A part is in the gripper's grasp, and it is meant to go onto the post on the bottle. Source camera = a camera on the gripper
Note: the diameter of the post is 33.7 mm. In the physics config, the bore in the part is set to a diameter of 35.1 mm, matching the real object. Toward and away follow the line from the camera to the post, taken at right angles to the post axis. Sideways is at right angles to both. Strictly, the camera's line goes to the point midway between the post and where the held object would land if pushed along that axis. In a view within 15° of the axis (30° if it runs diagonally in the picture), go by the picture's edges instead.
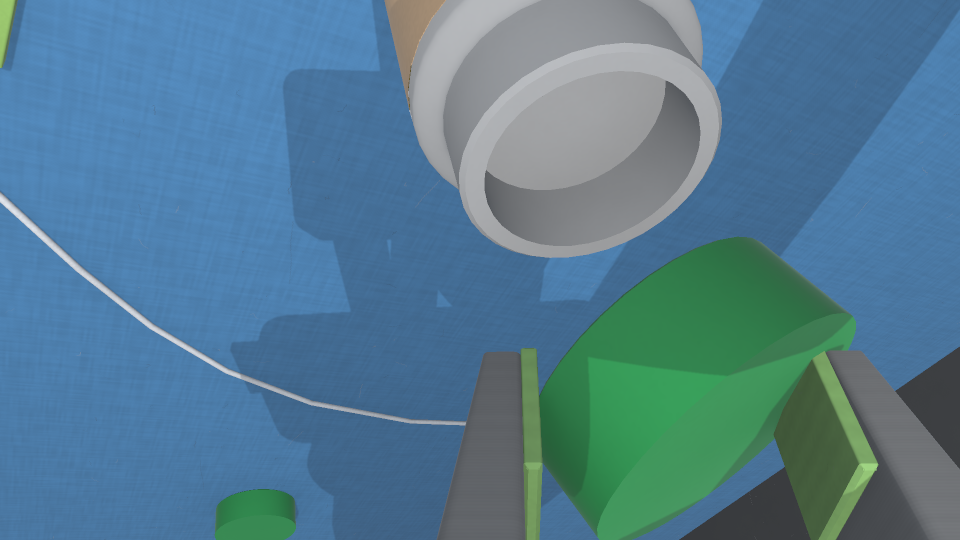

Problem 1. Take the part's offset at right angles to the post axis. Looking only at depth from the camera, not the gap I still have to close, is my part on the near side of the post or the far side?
It's on the far side.
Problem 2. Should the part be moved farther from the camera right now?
No
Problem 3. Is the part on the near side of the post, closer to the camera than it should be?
No
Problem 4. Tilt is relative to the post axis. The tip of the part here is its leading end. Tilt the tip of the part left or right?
Right
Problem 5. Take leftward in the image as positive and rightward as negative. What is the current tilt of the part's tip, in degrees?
18.9°
